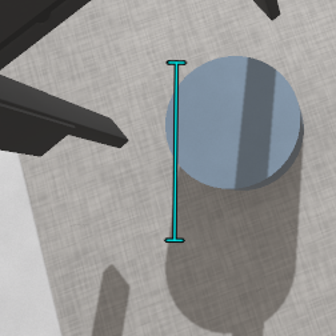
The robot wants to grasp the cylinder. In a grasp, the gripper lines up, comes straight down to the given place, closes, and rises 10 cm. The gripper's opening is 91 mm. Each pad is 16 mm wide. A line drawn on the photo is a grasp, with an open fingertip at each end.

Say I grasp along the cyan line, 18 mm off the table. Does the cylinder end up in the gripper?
No.
